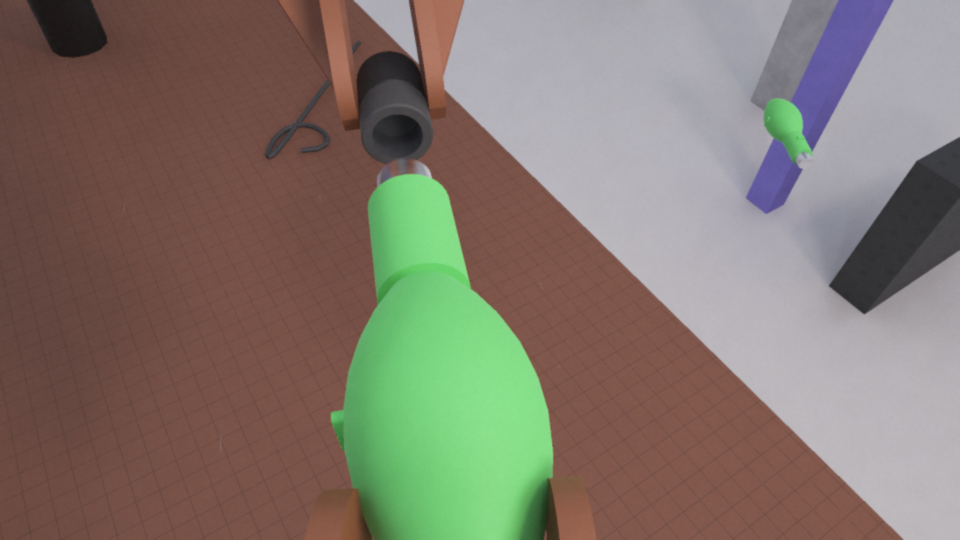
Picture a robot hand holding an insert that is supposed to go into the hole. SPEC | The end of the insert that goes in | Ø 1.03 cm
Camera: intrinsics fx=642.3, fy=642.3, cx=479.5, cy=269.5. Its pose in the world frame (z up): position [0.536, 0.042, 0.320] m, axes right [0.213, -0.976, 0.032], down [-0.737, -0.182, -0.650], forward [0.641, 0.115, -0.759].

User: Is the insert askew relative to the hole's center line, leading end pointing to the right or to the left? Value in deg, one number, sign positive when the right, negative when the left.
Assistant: -1
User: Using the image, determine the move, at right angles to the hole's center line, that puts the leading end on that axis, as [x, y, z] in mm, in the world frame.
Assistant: [-0.1, -0.1, -1.6]
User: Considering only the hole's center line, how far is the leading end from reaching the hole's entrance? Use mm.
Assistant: 17.0 mm
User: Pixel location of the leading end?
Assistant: (404, 179)
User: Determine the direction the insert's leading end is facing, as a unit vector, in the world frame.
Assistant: [0.92, 0.39, -0.07]
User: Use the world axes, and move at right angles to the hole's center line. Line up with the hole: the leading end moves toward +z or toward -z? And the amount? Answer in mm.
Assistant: -z, 1.6 mm
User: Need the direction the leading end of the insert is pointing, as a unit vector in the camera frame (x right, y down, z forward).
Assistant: [-0.19, -0.70, 0.69]
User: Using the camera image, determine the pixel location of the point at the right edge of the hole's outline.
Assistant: (422, 133)
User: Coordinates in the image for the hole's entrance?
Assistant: (397, 136)
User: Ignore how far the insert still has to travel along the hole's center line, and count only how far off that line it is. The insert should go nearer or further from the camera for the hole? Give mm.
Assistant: Further, 1.6 mm.
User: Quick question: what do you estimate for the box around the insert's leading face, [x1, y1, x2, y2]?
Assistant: [378, 158, 429, 200]
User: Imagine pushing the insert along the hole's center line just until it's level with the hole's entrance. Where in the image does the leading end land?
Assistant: (396, 130)
